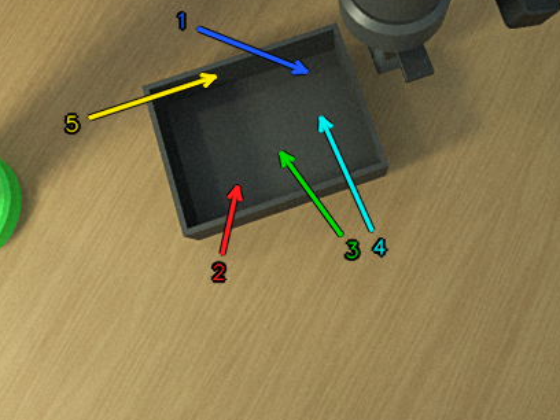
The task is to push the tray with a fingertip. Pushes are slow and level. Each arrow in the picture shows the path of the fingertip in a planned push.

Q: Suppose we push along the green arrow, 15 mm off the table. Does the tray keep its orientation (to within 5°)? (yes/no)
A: yes
